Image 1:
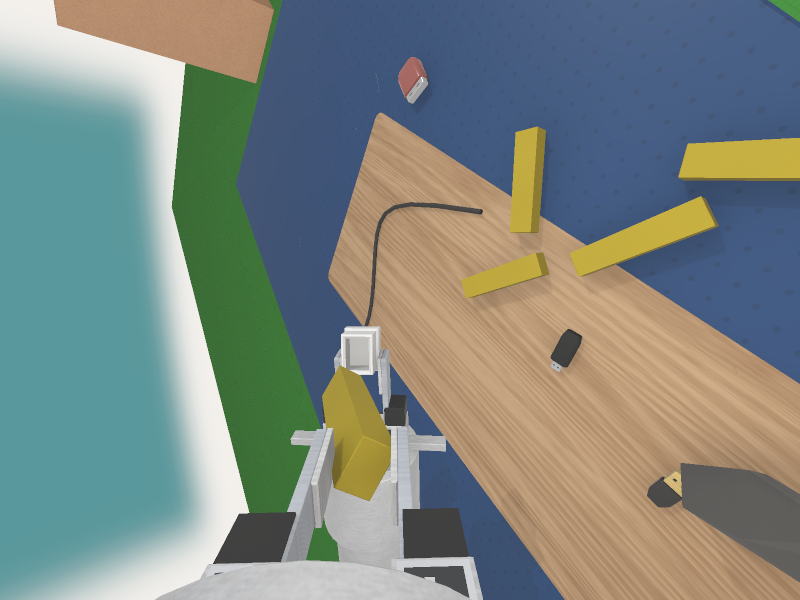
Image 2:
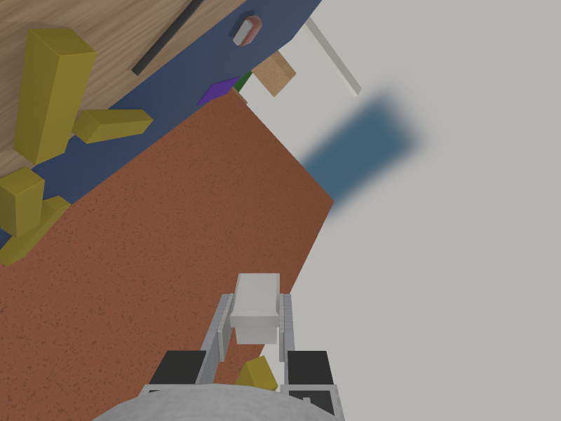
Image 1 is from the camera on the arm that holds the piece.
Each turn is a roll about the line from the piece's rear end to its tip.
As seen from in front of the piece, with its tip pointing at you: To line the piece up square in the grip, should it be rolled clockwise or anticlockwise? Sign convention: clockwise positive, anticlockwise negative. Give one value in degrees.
31.6
